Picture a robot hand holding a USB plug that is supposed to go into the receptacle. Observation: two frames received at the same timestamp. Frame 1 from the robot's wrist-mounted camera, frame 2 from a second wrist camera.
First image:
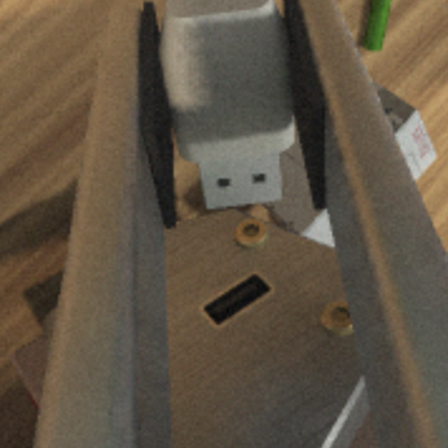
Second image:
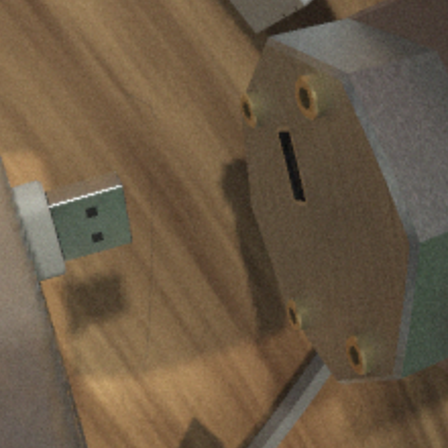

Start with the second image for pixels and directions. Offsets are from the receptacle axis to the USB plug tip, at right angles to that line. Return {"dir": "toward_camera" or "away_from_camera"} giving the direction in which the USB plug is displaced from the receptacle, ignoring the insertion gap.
{"dir": "toward_camera"}

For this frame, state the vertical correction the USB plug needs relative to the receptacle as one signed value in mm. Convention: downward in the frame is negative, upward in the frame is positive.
-1.4 mm

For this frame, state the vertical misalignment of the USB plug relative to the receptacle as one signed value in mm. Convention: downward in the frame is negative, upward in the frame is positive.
+1.4 mm
